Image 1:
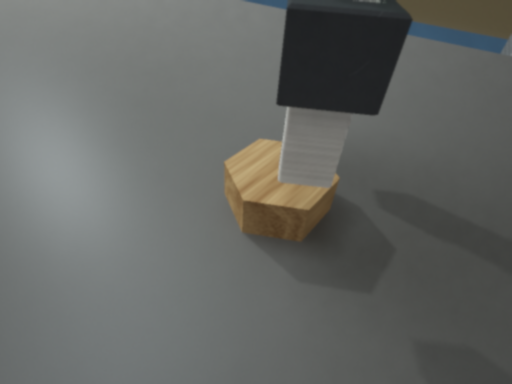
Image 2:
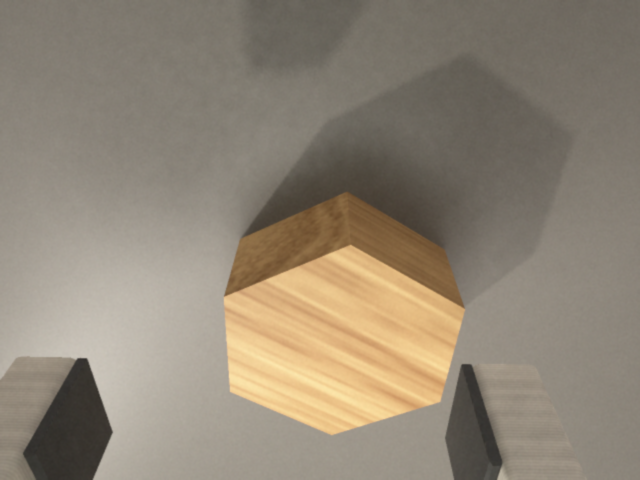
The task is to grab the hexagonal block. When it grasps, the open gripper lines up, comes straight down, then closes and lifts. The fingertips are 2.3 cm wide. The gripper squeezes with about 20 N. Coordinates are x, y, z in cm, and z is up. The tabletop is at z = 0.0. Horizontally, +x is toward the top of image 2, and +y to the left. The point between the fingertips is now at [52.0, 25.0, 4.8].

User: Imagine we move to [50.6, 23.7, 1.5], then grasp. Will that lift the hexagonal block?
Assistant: Yes

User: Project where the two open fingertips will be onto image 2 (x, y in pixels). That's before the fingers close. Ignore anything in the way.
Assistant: [206, 334] and [469, 338]

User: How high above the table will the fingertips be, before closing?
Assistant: 1.5 cm
